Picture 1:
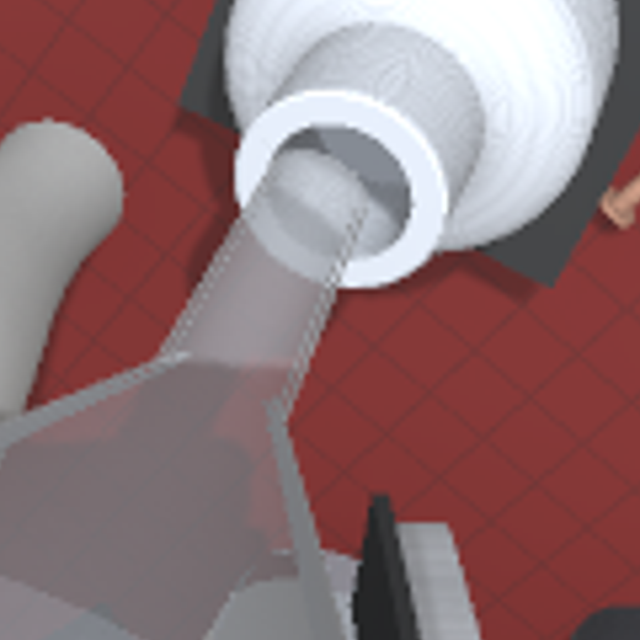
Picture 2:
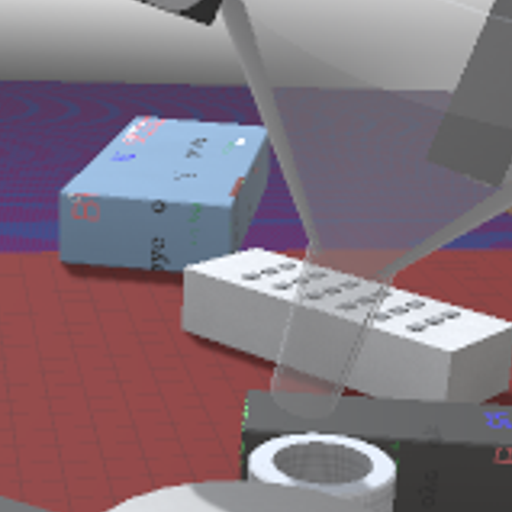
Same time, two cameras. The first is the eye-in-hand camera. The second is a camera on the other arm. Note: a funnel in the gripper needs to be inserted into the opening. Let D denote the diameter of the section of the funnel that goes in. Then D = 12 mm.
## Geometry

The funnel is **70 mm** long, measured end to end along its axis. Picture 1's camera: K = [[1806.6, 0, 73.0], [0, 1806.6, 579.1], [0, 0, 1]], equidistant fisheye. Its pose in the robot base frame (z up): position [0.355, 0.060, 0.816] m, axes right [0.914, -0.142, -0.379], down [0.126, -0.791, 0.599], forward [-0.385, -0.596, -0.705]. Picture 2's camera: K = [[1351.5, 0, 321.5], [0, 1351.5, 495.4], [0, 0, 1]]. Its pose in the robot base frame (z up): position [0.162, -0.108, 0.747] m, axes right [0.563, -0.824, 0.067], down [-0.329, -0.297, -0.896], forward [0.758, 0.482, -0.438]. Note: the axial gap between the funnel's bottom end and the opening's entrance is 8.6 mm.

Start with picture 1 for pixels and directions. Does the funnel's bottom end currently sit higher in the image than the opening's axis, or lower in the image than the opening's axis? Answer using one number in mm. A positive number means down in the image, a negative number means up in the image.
-4.7
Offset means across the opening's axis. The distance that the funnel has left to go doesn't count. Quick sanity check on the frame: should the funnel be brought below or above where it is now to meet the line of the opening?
Below
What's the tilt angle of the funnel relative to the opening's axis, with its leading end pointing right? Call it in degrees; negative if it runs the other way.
3
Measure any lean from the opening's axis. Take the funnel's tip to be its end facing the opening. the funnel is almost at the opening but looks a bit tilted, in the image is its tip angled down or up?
its tip is angled up.
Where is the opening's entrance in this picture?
(338, 193)
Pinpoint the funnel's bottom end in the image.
(318, 188)
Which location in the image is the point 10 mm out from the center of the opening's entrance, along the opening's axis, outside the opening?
(309, 241)
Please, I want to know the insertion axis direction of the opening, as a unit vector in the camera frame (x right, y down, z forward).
[0.38, -0.60, 0.70]
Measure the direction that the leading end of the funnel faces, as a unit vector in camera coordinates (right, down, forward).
[0.41, -0.81, 0.42]
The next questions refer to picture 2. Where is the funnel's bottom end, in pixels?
(303, 396)
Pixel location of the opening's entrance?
(323, 462)
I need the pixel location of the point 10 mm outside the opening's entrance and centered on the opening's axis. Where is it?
(327, 397)
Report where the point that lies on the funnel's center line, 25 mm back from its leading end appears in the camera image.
(354, 250)
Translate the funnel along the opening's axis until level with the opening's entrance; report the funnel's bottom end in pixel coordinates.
(299, 451)
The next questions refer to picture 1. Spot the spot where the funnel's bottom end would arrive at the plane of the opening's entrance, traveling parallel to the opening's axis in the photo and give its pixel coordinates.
(342, 149)
